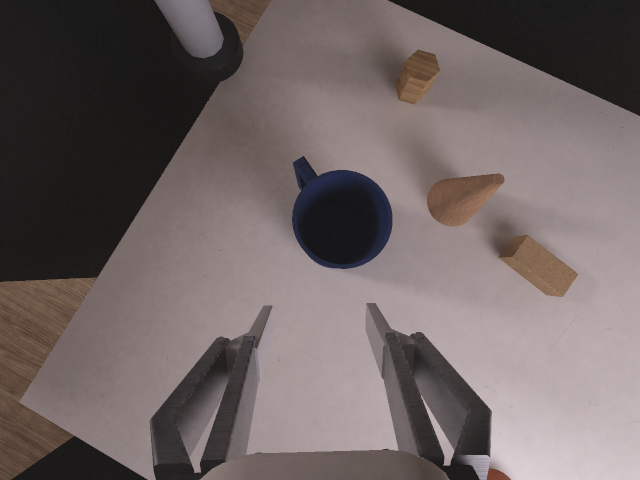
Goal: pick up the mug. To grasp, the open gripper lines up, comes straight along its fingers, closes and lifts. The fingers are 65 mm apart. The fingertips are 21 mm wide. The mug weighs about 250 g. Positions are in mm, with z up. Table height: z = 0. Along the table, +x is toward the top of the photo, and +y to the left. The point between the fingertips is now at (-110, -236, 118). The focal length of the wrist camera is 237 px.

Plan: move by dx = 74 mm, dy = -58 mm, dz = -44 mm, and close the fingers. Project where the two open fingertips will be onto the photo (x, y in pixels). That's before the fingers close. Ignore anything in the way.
(347, 225) and (417, 224)

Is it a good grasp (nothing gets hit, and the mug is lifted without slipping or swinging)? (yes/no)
yes

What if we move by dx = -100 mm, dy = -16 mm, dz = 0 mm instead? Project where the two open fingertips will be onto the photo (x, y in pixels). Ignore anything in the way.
(294, 476) and (393, 473)

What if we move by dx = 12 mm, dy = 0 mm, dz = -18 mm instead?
(278, 298) and (360, 296)
